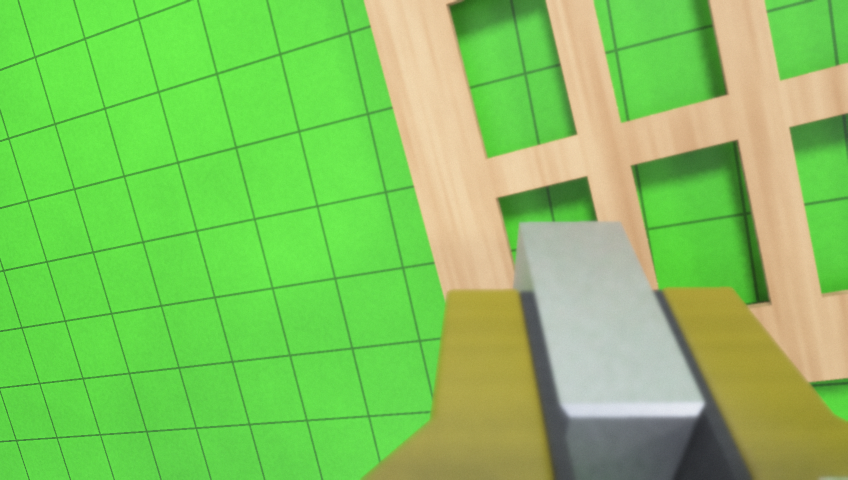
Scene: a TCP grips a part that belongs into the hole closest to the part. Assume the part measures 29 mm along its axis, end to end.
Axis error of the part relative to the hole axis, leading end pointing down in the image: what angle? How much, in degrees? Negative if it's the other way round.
-24
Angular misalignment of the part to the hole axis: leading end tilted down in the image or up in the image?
up
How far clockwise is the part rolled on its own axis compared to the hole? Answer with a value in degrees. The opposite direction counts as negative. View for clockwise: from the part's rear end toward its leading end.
+19
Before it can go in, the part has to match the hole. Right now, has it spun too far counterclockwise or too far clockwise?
clockwise
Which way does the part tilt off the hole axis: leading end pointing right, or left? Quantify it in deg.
left, 16°
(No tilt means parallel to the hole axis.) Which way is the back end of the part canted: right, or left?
It's canted right.
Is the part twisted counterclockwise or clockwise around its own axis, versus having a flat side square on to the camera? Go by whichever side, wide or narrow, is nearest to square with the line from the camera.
clockwise
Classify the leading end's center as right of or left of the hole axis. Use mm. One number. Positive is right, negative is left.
+0.8
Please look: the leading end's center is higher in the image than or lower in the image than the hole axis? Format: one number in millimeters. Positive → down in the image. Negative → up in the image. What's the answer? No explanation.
+1.2
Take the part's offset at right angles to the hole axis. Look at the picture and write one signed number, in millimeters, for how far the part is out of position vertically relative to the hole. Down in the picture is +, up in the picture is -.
+1.2 mm
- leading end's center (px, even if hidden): [558, 284]
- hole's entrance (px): [558, 262]
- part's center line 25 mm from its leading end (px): [603, 447]
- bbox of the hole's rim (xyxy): [495, 175, 623, 342]
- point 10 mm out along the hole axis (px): [550, 279]
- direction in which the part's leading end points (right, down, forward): [0.00, -0.59, 0.81]
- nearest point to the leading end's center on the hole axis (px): [552, 275]
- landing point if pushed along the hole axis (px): [563, 270]
